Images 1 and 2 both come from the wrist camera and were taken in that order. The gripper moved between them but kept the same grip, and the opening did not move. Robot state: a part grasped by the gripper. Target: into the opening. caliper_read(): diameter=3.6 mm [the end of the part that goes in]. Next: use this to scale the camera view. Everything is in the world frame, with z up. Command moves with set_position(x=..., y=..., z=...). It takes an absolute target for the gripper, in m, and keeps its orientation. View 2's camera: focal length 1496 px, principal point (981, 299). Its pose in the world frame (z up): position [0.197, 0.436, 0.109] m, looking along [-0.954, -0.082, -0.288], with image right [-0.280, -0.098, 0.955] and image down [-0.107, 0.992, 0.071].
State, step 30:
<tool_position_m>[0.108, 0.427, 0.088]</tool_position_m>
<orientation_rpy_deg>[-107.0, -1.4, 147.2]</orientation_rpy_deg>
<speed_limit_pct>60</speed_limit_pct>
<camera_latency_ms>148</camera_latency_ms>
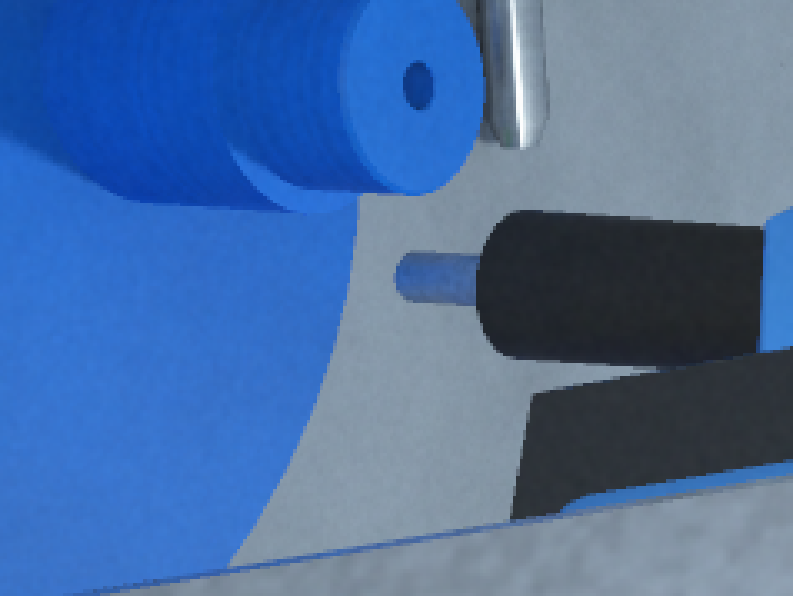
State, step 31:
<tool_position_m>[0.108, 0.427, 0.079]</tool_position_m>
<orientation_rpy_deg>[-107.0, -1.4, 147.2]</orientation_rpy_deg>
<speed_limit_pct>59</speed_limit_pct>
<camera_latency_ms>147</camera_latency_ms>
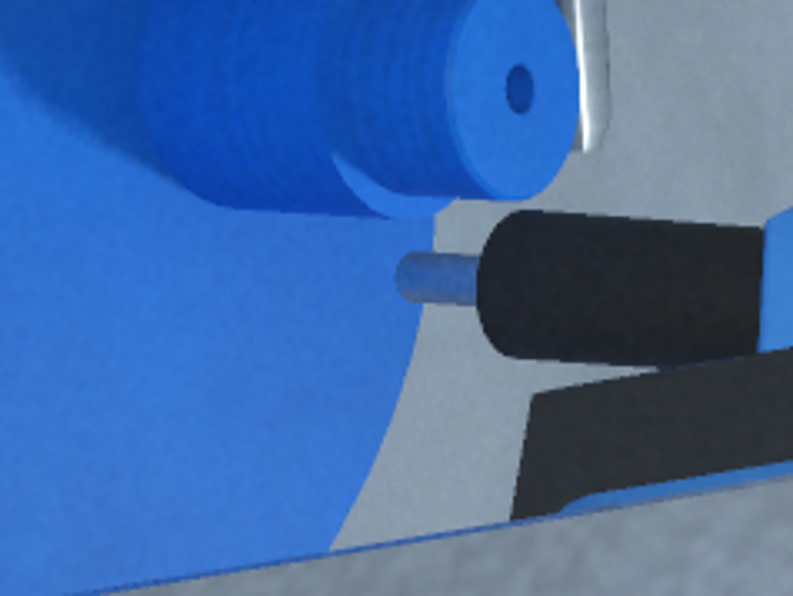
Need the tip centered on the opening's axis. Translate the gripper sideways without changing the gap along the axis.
set_position(x=0.096, y=0.411, z=0.079)

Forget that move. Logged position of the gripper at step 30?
[0.108, 0.427, 0.088]

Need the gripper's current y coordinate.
0.427 m
